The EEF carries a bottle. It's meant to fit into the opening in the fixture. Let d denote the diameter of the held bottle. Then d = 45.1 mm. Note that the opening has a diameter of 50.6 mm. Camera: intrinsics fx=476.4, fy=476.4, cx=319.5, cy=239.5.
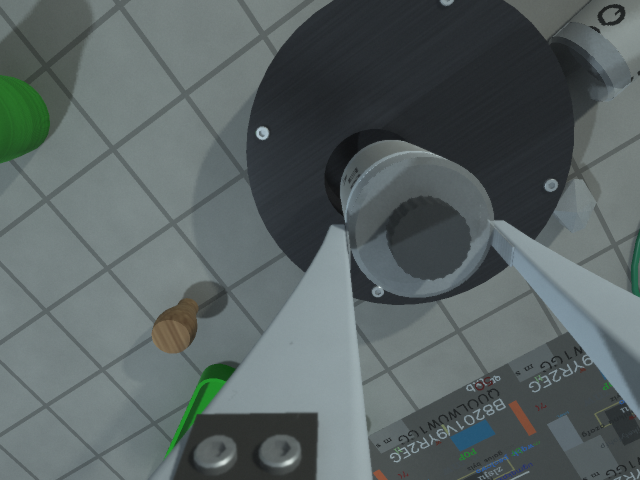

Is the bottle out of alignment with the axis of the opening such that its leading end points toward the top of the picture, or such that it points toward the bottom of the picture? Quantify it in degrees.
4° down
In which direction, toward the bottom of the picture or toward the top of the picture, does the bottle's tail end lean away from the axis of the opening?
Up
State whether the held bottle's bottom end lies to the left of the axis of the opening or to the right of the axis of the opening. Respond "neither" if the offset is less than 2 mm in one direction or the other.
Right
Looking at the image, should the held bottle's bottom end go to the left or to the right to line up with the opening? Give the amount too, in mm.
4.4 mm left
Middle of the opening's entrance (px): [373, 179]
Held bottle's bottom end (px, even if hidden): [388, 189]
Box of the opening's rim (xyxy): [324, 129, 422, 225]
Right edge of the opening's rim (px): [422, 179]
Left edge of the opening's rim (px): [324, 178]
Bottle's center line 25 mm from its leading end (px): [397, 199]
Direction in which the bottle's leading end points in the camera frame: [0.00, -0.27, 0.96]
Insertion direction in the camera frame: [0.01, -0.33, 0.94]
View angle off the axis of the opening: 13°
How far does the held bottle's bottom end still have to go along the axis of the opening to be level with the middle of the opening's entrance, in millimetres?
Can't tell exactly when looking along the axis: about 18 to 44 mm. A look from the side would settle it.
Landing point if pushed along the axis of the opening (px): [382, 176]
